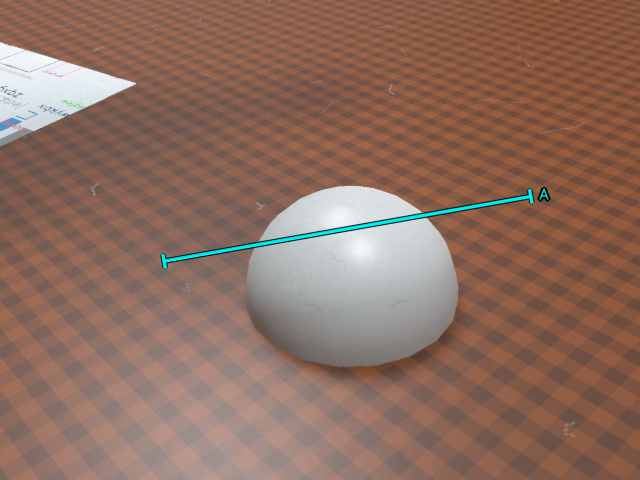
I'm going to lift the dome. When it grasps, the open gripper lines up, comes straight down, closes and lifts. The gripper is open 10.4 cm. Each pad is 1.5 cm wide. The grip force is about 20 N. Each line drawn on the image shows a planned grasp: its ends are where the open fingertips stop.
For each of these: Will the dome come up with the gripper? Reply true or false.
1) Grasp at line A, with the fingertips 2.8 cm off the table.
false
